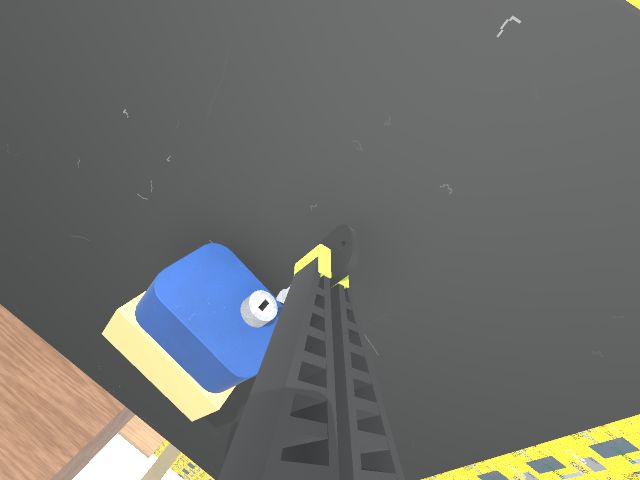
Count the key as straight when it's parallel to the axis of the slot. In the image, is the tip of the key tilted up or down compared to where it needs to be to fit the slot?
down

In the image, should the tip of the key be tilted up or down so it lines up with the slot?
up

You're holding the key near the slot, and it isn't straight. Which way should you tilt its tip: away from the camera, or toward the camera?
away

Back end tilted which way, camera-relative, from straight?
Away from the camera.

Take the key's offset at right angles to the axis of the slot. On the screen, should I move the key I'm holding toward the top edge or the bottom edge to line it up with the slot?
top

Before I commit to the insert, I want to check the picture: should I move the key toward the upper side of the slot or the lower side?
Move it toward the upper side in the picture.

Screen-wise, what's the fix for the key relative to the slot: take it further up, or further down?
Take it further up on the screen.

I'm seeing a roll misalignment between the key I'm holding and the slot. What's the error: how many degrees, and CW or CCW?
27° CCW

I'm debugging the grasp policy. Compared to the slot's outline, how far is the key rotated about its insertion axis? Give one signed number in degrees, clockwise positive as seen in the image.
-27°

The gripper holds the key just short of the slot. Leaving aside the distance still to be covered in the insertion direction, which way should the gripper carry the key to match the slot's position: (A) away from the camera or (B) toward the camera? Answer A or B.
B

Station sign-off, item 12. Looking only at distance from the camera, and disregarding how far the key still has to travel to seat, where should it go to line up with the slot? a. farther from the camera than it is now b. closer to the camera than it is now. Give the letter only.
b

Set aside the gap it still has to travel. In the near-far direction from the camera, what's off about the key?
It's too far from the camera.
